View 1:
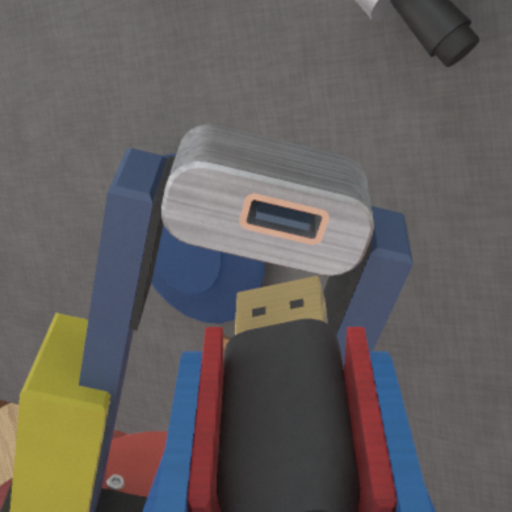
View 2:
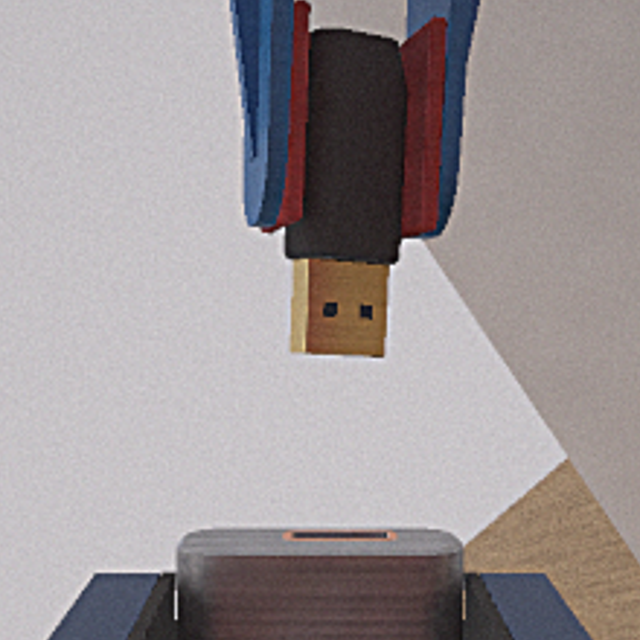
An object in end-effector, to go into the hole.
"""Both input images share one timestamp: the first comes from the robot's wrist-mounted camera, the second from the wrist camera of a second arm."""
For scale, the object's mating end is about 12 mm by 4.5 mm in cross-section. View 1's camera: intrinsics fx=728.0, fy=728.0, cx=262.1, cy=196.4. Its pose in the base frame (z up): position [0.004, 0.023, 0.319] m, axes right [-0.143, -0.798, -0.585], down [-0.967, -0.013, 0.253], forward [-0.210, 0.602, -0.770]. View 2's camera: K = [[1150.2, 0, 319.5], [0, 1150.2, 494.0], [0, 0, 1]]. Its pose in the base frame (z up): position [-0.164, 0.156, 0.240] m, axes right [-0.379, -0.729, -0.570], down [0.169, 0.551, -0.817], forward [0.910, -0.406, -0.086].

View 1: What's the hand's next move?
Swing the object's back end 3° left, pivoting on its tip. Twist it 29° clockwise, as seen from its back end. Shift the object 2 mm farther from the camera. Then push it straight in.
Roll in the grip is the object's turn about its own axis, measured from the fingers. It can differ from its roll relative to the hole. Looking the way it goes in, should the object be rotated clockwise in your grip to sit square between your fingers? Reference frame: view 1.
Yes
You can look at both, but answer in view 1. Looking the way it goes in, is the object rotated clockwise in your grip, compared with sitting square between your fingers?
No
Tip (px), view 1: (280, 295)
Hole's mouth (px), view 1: (284, 219)
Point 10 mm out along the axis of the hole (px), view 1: (282, 252)
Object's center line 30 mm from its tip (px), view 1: (287, 463)
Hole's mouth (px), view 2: (340, 535)
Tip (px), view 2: (337, 355)
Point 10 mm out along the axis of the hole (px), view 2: (340, 459)
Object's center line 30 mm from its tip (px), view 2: (348, 117)
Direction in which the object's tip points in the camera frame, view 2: [-0.04, 0.99, 0.11]
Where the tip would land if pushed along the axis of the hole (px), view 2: (337, 533)
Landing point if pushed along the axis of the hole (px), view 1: (284, 211)
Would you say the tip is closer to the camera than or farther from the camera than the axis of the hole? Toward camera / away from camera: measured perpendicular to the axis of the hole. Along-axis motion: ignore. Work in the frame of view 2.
Farther
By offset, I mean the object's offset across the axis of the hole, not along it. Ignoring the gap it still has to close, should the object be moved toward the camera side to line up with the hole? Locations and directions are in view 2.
Yes
